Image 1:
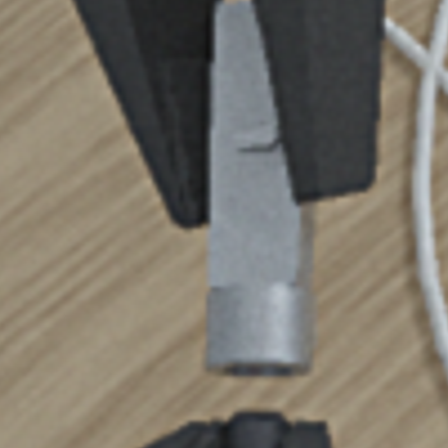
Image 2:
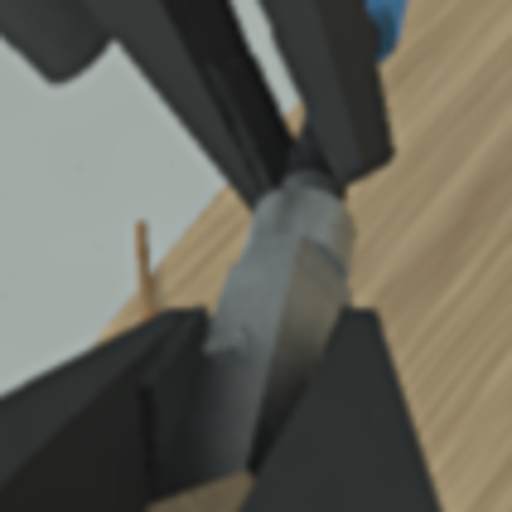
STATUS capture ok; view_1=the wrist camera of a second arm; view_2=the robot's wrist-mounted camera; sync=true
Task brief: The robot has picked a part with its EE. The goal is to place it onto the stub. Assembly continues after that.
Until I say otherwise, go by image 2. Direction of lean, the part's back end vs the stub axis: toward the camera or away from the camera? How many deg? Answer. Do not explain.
0°

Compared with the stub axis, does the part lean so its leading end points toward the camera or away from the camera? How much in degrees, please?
0°

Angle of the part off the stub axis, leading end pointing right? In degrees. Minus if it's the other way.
0

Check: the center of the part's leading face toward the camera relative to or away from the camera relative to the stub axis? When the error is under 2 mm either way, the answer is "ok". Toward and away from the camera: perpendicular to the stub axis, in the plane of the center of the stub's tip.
ok

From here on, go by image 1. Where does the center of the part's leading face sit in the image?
(259, 371)

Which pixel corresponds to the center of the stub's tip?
(258, 412)

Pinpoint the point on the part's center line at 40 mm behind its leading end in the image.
(267, 150)

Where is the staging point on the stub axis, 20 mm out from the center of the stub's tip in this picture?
(261, 297)

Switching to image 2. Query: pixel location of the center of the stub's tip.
(310, 205)

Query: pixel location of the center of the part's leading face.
(304, 228)

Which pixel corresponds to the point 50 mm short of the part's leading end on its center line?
(254, 442)

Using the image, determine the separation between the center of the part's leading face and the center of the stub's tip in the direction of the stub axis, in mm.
7 mm

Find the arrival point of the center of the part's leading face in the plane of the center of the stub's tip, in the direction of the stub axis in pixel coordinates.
(310, 204)

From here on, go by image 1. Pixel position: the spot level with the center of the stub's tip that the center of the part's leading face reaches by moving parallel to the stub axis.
(258, 412)
